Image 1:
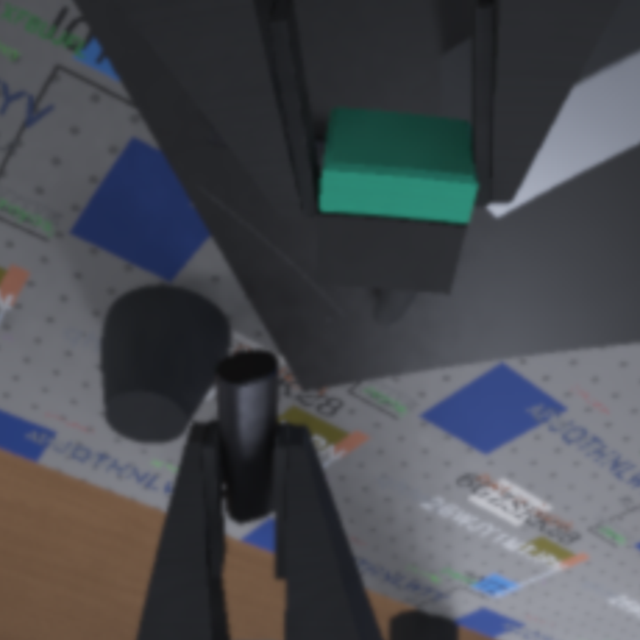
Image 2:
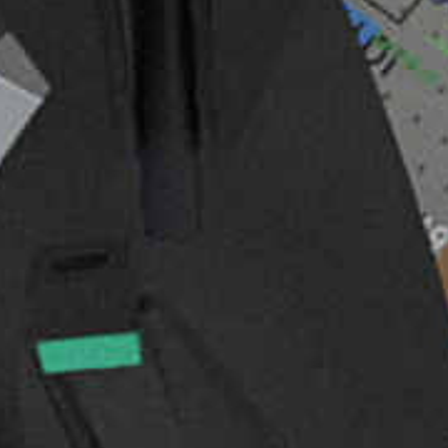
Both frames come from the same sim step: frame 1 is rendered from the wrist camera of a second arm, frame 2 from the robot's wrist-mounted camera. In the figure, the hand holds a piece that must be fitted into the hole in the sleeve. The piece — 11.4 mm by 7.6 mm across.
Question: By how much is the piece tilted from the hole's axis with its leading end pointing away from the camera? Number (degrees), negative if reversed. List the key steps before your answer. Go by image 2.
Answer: If it were straight, the piece would be seen about 65° from end-on
It's seen about 67° from end-on
Its tail end leans 67 - 65 = 2° away from the camera, so its leading end points toward the camera
Answer: -2
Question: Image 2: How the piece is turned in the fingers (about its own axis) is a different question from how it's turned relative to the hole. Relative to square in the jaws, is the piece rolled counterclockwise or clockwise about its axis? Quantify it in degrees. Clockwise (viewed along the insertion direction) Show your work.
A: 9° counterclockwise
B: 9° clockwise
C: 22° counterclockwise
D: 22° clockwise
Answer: Across its leading end, its midline runs from (148, 232) to (198, 237)
Square in the fingers, that would run from (145, 236) to (200, 233)
So it's rolled about 22° clockwise
Answer: D
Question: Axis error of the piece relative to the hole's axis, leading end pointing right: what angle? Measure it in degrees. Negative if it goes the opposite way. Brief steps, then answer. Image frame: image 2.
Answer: Leading end at (173, 234)
30 mm back along its center line: (165, 82)
If it were straight, that would be at (160, 83)
The difference has a component of 5.5 px right
At about 5.91 px/mm, that's 5.5 / 5.91 = 0.9 mm
Its tail end leans asin(0.9 / 30) = 2° that way, so its leading end points left
Answer: -2
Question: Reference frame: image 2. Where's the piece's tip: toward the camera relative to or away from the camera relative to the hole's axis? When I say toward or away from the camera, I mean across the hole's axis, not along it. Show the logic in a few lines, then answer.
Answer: Image 2: leading end at (173, 234), hole at (80, 260)
Image 1: leading end at (247, 366), hole at (383, 253)
Let g be the gap along the axis, d the offset away from image 2's camera, and s the offset to the right in image 2
s ≈ 19.3 mm
In image 2 it looks 1.9 mm out along the axis: 0.9 g + 0.44 d - 0.03 s = 1.9
In image 1 it looks 21.6 mm out along the axis: 0.77 g - 0.64 d - 0.03 s = 21.6
Solving: g = 12.4 mm, d = -19.7 mm
Answer: toward
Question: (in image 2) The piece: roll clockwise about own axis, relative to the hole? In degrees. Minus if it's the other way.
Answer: 22
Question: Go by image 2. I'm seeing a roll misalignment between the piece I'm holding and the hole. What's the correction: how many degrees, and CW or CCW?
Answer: 22° CCW
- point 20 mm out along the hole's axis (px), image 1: (371, 331)
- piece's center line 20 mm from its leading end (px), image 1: (248, 432)
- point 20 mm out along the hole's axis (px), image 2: (66, 178)
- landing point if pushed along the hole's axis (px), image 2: (177, 289)
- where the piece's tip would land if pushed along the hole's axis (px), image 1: (245, 314)
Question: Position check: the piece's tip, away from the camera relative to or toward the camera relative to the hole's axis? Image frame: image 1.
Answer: toward
